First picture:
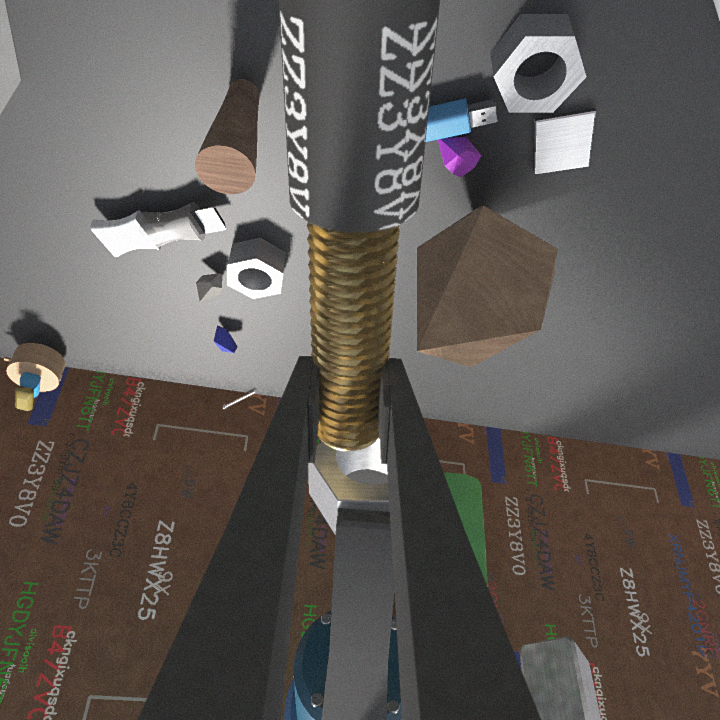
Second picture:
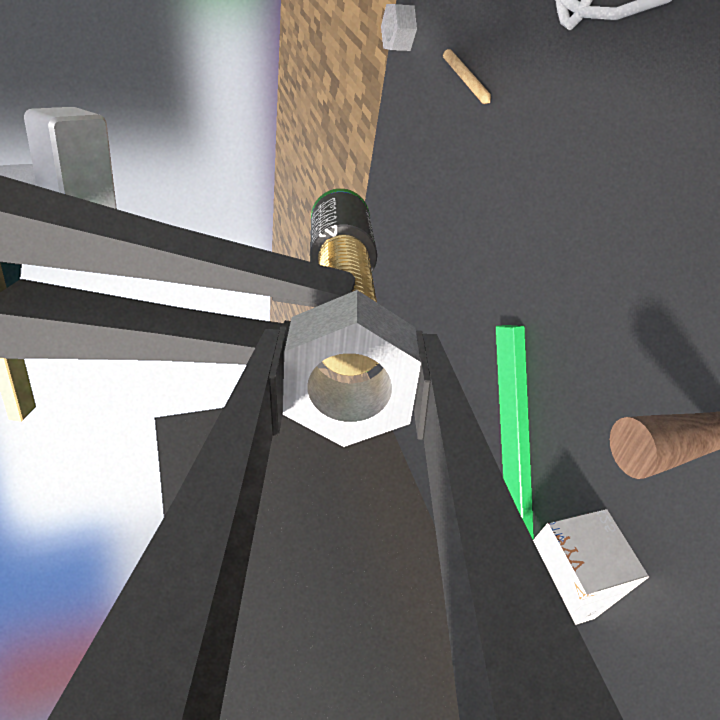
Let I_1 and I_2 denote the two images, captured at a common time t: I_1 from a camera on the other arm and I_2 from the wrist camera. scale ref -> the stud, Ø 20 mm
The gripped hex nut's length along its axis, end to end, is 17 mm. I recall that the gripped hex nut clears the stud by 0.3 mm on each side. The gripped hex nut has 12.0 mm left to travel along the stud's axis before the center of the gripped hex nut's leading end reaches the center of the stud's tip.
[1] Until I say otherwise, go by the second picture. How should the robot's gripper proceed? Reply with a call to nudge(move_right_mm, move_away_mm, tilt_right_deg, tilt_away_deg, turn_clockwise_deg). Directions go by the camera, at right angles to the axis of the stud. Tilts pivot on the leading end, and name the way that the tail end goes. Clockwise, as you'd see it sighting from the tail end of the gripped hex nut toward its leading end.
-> nudge(0.2, 6.8, 3, 0, 0)
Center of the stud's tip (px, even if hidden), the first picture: (348, 425)
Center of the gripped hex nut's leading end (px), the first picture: (371, 457)
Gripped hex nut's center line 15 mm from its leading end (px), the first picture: (368, 490)
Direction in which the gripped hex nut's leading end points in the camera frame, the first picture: [0.04, -0.79, -0.62]
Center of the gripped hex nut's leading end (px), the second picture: (350, 351)
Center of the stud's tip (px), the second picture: (351, 349)
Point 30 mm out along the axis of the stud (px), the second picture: (356, 413)
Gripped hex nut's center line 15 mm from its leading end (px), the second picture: (349, 384)
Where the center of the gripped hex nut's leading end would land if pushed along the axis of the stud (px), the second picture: (349, 329)
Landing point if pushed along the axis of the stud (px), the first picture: (372, 429)
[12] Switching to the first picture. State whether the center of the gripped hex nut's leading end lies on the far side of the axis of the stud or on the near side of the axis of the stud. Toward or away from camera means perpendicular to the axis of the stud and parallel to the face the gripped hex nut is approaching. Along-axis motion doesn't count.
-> Near side
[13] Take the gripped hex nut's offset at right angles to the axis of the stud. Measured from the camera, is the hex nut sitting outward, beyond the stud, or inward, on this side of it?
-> Inward
